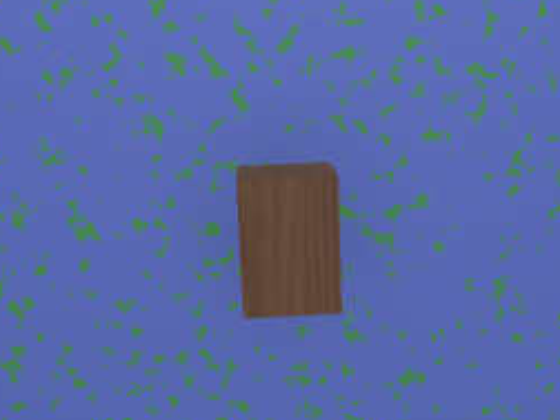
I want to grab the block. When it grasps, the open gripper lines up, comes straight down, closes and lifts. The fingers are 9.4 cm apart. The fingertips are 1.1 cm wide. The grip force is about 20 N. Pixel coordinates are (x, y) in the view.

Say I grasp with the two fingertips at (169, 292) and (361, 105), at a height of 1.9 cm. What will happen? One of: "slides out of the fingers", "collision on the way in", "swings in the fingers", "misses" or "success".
slides out of the fingers
